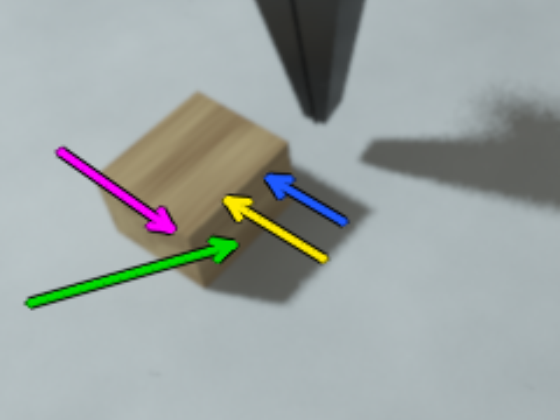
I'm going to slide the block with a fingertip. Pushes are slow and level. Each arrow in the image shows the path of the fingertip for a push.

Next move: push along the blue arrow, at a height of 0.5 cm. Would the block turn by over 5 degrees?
Yes.

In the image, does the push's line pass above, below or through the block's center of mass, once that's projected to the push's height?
Above it

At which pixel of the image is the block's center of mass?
(200, 188)

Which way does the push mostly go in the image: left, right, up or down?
left
